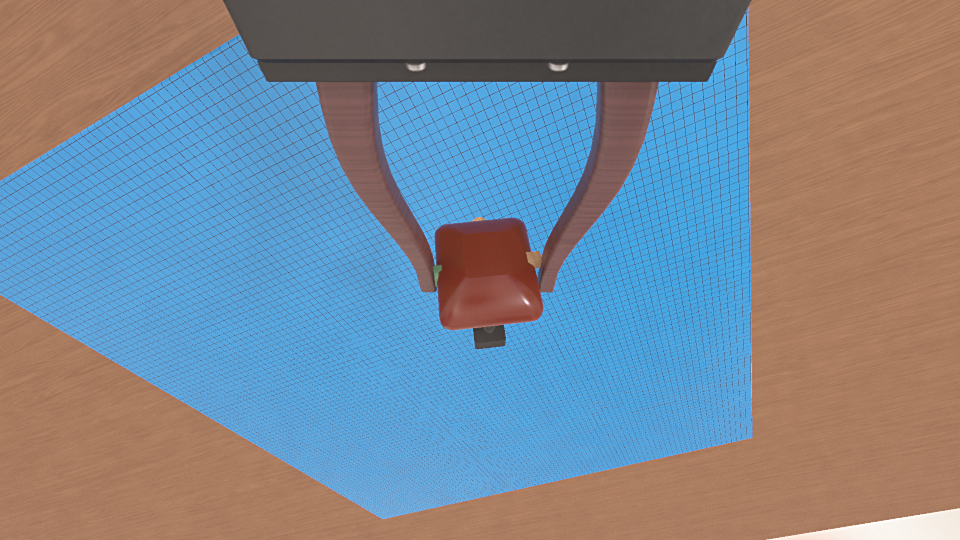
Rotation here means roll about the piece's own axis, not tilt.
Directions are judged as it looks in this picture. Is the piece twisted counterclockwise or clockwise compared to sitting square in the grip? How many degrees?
6.7° counterclockwise

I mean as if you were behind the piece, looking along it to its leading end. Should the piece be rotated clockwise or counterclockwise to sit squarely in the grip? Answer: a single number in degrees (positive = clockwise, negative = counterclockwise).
6.7
